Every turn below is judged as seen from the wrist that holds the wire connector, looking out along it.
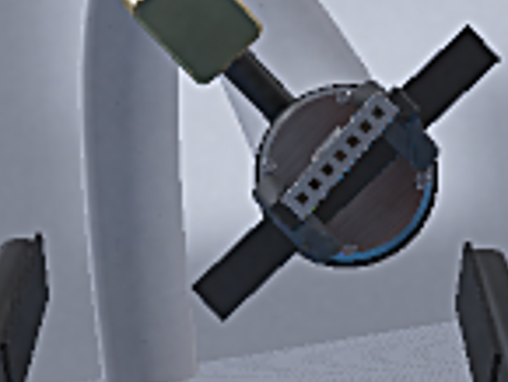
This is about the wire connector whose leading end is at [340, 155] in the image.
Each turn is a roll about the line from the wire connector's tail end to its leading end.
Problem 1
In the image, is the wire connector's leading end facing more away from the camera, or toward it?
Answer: Toward

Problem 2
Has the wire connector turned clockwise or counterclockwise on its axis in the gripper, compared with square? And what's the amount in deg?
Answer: 5 degrees clockwise

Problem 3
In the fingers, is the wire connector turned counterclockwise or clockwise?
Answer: Clockwise
